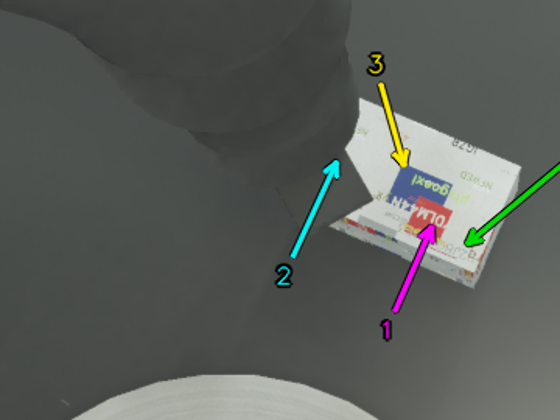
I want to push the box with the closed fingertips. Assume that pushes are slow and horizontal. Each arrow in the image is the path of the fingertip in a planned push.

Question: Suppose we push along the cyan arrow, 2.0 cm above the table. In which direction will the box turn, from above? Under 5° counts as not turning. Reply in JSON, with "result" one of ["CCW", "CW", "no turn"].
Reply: {"result": "CW"}
